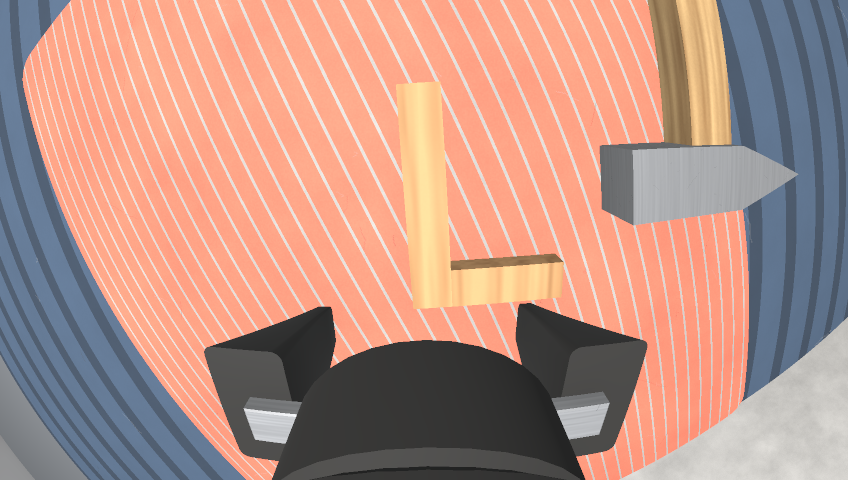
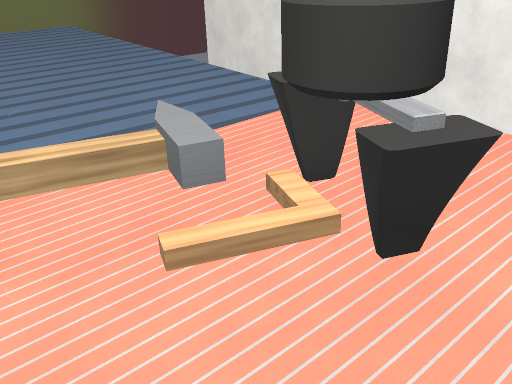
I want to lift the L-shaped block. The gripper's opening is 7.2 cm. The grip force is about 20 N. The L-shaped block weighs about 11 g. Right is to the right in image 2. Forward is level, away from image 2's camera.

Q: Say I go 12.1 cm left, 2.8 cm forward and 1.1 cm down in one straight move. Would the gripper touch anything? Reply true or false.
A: true
